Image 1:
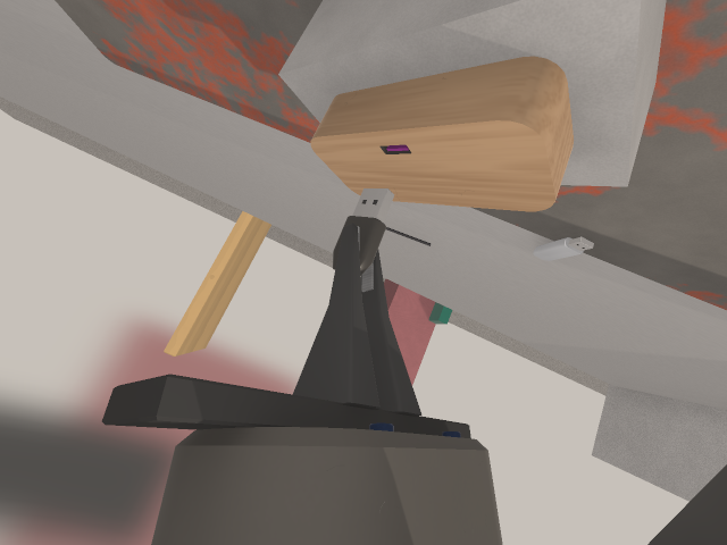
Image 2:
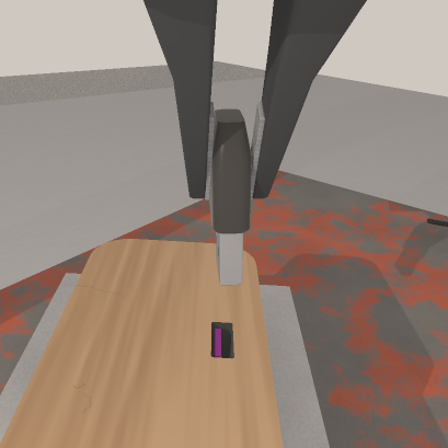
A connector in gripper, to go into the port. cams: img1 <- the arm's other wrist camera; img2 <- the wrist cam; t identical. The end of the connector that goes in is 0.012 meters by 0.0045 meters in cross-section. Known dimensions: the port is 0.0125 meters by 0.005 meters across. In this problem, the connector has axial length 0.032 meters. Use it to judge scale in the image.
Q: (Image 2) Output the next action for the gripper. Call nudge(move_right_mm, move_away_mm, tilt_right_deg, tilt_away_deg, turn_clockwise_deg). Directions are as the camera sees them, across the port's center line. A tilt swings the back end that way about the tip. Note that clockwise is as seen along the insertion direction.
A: nudge(-0.1, 1.3, 4, 0, 4)
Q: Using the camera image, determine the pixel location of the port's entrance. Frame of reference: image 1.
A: [395, 149]
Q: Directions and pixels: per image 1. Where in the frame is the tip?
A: [379, 191]
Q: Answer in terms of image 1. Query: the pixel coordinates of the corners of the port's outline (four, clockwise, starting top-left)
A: [379, 146], [406, 144], [412, 153], [385, 154]
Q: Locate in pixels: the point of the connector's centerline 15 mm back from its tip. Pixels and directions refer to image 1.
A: [363, 228]
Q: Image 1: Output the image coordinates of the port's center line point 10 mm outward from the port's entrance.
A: [385, 171]
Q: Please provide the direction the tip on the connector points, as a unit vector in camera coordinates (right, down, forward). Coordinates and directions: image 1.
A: [0.37, -0.91, 0.17]
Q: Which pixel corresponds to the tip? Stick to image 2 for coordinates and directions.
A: [228, 270]
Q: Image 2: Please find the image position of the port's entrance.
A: [222, 339]
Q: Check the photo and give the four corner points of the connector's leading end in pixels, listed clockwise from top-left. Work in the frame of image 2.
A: [215, 256], [236, 255], [242, 285], [219, 286]
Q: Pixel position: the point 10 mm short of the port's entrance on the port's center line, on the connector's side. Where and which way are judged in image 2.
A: [225, 301]
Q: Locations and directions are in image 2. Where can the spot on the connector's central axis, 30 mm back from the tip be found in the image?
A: [229, 127]
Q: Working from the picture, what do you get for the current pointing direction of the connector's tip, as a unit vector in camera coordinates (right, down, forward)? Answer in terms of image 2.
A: [0.02, 0.92, 0.38]
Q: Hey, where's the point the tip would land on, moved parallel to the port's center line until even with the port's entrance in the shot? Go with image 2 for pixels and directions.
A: [222, 343]
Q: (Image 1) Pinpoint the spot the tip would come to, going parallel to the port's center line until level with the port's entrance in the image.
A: [398, 149]
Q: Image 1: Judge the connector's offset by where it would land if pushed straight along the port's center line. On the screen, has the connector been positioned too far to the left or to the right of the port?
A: It has been positioned too far to the right.
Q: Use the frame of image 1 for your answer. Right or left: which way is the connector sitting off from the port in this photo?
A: right
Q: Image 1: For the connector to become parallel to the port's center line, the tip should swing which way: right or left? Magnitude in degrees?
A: Right, 3 deg
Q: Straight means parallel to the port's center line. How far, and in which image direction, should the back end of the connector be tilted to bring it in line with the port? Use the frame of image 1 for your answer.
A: 3° to the left
